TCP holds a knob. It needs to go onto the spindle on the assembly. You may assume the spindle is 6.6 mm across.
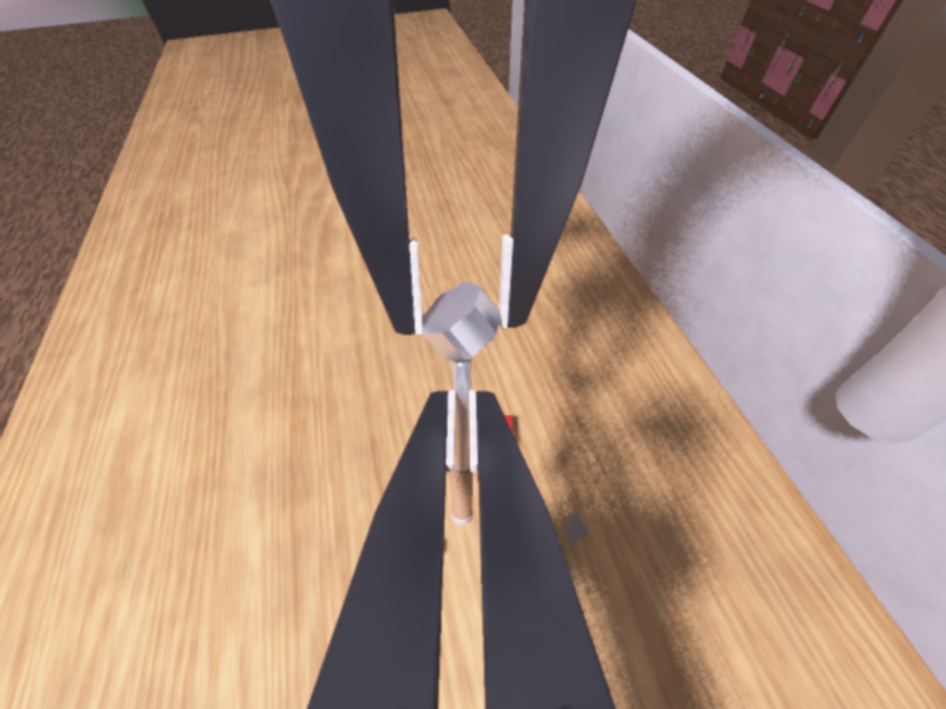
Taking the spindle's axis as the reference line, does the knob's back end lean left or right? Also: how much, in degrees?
left, 34 degrees
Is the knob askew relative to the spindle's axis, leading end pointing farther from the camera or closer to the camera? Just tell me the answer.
farther
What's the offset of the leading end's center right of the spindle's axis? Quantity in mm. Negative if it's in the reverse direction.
3
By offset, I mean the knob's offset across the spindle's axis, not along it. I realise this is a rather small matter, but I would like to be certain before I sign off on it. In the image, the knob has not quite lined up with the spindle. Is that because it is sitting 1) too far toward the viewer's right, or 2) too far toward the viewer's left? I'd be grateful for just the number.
1
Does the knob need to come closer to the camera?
Yes.
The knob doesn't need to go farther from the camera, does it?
No, it doesn't.
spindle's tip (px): (462,359)
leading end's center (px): (471,334)
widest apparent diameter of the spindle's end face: 16 px
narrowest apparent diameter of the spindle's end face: 9 px
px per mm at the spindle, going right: 2.8
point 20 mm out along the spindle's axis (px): (462,309)
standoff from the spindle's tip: 9 mm
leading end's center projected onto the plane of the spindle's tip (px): (471,355)
